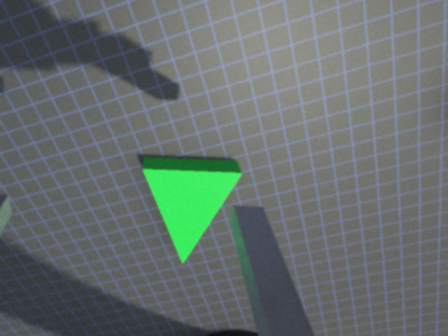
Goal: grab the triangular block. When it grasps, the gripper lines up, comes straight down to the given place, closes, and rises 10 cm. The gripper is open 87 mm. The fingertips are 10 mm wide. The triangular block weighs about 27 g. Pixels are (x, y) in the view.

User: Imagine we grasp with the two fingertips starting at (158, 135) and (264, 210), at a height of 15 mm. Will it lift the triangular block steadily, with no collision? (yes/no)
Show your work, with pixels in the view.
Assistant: Way in: clear.
Between the pads: nothing. They close 2 mm short of it.
Answer: no
